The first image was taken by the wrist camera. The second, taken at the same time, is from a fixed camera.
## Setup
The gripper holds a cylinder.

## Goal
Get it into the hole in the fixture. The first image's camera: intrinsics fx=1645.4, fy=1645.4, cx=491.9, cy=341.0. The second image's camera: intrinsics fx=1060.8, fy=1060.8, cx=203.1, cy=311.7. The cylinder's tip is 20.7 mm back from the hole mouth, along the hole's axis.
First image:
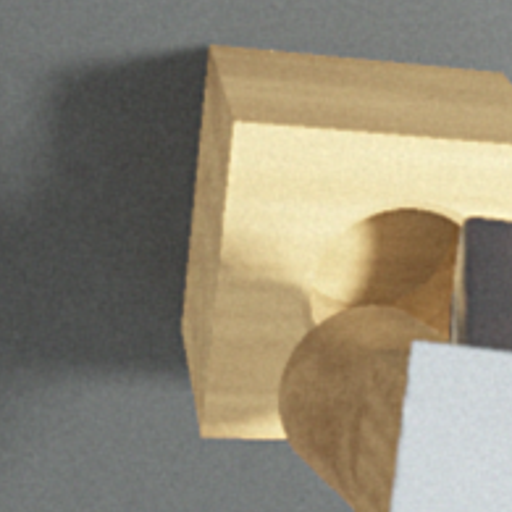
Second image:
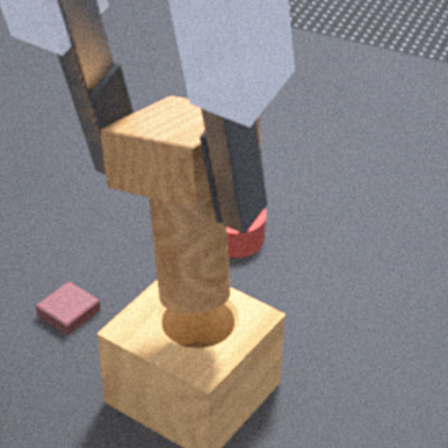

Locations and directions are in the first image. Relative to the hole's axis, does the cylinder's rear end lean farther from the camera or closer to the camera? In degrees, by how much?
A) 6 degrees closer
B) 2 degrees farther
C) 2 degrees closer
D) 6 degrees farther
A
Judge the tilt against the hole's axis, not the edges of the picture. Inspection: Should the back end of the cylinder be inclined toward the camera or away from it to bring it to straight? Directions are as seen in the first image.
The back end should be inclined 6° away from the camera.
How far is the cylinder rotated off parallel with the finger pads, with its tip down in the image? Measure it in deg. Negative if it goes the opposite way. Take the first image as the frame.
11
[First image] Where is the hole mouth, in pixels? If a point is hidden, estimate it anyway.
[403, 297]
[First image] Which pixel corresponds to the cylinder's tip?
[364, 393]
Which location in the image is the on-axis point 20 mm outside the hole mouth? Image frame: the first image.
[432, 359]
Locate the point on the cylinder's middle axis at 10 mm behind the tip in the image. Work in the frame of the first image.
[392, 414]
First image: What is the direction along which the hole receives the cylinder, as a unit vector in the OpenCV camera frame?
[-0.24, -0.44, 0.86]
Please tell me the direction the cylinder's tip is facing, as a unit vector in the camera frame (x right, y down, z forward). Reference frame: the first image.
[-0.43, -0.25, 0.87]
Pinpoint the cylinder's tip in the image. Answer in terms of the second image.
[194, 295]
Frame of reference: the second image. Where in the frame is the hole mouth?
[198, 318]
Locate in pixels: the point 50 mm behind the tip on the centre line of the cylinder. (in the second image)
[183, 155]
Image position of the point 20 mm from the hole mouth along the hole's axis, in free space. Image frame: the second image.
[197, 276]
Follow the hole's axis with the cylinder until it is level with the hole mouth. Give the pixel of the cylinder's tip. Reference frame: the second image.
[195, 338]
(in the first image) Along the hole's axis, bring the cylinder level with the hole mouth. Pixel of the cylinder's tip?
[339, 325]
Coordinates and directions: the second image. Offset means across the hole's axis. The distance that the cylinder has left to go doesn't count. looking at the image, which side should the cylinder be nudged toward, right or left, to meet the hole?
right
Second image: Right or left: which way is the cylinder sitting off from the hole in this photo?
left
